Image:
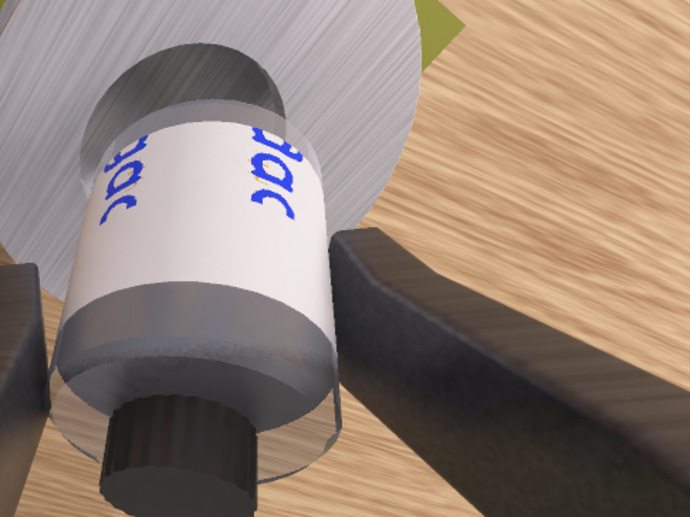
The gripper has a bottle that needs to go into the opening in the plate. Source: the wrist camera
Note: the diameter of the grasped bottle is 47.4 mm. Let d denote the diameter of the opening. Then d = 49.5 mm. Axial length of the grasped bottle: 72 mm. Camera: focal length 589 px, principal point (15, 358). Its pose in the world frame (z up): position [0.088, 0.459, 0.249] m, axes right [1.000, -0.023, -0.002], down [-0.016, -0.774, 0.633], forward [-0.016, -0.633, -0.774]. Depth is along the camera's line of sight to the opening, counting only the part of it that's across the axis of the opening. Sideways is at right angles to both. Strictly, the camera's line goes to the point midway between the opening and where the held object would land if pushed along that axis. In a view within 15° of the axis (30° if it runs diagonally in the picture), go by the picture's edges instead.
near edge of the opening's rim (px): (129, 68)
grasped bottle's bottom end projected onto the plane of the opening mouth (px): (181, 161)
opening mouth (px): (180, 155)
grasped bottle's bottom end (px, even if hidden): (200, 193)
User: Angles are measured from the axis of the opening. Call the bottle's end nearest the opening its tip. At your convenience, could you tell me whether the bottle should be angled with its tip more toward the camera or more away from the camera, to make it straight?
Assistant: Away
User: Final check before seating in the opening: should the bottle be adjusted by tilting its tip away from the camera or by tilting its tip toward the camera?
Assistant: It should be adjusted by tilting its tip 6° away from the camera.
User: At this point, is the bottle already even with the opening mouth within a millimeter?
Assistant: no
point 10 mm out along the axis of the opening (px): (190, 171)
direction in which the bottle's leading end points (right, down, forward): [0.23, -0.81, 0.54]
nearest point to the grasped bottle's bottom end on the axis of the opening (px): (199, 187)
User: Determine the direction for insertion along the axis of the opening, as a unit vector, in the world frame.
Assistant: [0.00, 0.00, -1.00]
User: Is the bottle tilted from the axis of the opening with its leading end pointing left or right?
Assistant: right
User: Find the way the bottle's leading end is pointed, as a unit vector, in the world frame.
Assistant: [0.23, 0.28, -0.93]
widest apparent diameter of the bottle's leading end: 207 px
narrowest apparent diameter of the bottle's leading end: 158 px
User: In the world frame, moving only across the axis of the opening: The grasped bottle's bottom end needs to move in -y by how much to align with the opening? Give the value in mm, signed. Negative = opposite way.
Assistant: -1.5
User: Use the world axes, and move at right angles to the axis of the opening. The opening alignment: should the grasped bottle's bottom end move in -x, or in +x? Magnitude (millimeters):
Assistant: -x, 0.5 mm
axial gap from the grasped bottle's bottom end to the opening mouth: 19.1 mm
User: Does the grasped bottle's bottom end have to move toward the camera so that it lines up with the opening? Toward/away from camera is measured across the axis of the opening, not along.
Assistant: yes
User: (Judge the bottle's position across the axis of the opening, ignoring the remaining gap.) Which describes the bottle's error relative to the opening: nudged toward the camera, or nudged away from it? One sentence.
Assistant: It's nudged away from the camera.
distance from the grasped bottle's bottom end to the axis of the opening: 1.5 mm
